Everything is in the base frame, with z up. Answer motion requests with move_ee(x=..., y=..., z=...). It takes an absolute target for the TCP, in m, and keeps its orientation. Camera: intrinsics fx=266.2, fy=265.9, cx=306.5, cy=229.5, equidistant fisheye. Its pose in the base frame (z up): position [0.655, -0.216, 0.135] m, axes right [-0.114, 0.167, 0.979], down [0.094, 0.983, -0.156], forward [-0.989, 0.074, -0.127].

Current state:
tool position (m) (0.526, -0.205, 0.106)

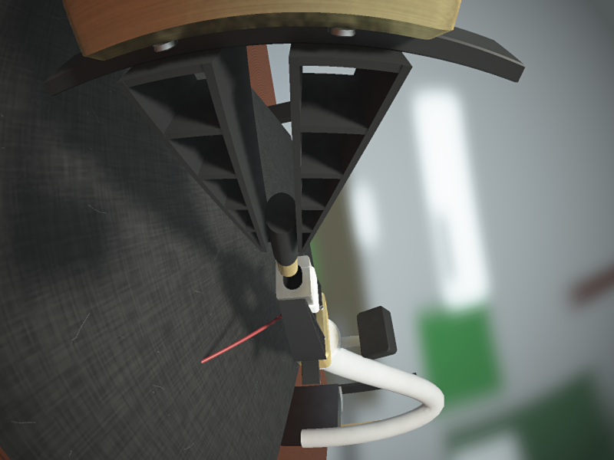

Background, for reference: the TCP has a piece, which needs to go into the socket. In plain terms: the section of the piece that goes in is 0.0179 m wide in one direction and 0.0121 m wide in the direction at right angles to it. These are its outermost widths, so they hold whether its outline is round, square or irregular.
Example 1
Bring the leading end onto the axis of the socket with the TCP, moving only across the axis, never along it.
move_ee(x=0.527, y=-0.203, z=0.106)
